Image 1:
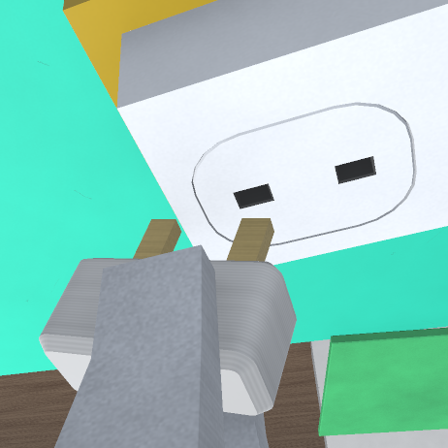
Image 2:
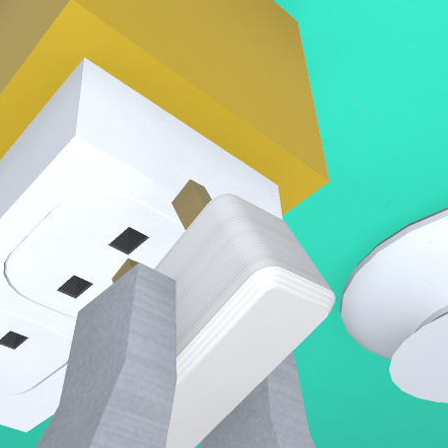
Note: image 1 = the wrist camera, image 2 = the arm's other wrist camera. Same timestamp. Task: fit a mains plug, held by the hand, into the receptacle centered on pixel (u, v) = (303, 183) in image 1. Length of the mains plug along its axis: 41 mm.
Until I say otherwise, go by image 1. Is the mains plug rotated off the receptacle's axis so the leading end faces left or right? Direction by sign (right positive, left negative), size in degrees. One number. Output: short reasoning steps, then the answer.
Leading end at (211, 223)
10 mm back along its center line: (197, 257)
If it were straight, that would be at (213, 259)
The difference has a component of 15.2 px left
At about 4.72 px/mm, that's 15.2 / 4.72 = 3.2 mm
Its tail end leans asin(3.2 / 10) = 19° that way, so its leading end points right
So: 19

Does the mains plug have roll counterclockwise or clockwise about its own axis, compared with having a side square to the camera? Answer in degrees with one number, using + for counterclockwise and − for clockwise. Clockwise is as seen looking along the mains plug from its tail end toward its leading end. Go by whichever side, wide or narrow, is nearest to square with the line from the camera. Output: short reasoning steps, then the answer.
Across its leading end, its midline runs from (155, 224) to (273, 223)
Square to the camera, that would run from (151, 199) to (271, 247)
So it's rolled about 32° counterclockwise
So: 32

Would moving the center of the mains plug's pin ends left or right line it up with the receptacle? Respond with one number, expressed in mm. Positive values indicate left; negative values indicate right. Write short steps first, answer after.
Leading end at (211, 223), receptacle at (303, 183)
Gap along the axis ≈ 4.5 mm
Pushed straight in, it lands at (210, 208)
Its miss has a component of 95.2 px left
Scale that way ≈ 4.6 px/mm
Offset = 95.2 / 4.6 = 20.7 mm
So: -20.7

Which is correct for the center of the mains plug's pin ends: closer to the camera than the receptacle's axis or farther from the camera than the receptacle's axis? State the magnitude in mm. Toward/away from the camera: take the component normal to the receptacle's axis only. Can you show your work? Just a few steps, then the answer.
Image 1: leading end at (211, 223), receptacle at (303, 183)
Image 2: leading end at (155, 232), receptacle at (100, 265)
Let g be the gap along the axis, d the offset away from image 1's camera, and s the offset to the right in image 1
s ≈ -20.7 mm
In image 1 it looks 4.5 mm out along the axis: 0.72 g + 0.69 d + 0.07 s = 4.5
In image 2 it looks -7.6 mm out along the axis: 0.78 g - 0.42 d + 0.46 s = -7.6
Solving: g = 4.6 mm, d = 3.9 mm
So: 3.9 mm farther

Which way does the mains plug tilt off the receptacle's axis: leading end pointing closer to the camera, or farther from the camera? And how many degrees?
4° farther

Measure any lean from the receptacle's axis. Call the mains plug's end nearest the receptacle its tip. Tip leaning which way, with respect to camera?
Away from the camera.
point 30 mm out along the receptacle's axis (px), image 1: (323, 298)
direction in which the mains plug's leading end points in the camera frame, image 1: [0.32, -0.77, 0.55]
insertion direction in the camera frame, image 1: [-0.01, -0.82, 0.58]
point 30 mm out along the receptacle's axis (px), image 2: (92, 378)
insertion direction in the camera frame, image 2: [-0.01, -0.82, 0.58]
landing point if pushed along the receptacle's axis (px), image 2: (155, 217)

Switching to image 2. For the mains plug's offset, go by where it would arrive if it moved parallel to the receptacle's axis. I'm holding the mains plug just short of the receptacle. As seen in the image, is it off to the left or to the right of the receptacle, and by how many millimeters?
To the right, 11.9 mm

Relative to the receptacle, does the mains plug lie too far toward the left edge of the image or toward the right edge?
It lies too far toward the right edge.
